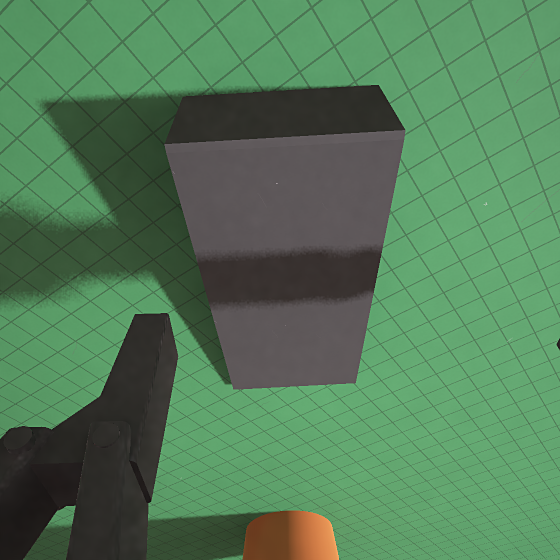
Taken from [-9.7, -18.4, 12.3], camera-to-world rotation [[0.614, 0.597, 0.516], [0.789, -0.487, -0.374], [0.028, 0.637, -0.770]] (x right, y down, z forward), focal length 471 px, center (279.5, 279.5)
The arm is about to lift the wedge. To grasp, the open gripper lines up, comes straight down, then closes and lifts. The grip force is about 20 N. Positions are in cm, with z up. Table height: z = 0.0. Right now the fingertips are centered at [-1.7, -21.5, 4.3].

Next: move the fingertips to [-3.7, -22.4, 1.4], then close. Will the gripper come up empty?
No

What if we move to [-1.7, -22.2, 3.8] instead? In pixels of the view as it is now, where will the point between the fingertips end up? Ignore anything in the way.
[344, 327]
